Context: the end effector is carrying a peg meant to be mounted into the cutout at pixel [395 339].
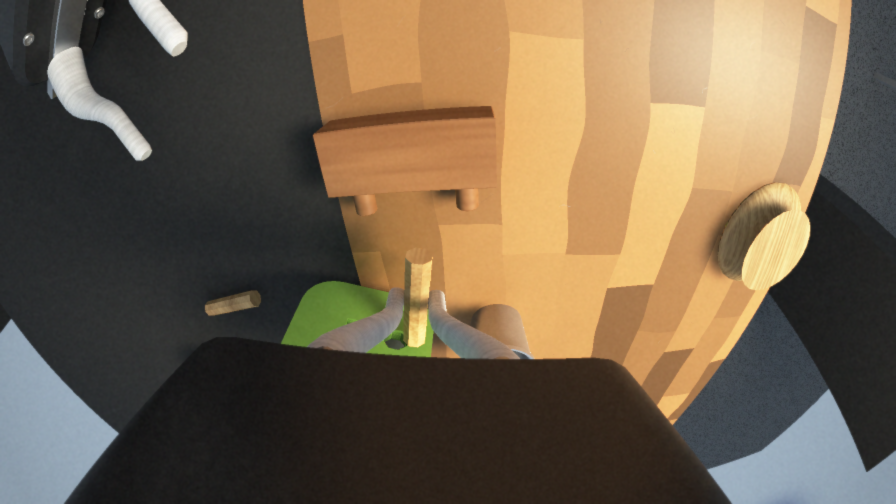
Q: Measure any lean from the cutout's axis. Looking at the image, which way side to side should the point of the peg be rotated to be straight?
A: Left

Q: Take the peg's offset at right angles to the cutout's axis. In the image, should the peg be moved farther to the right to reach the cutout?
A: No
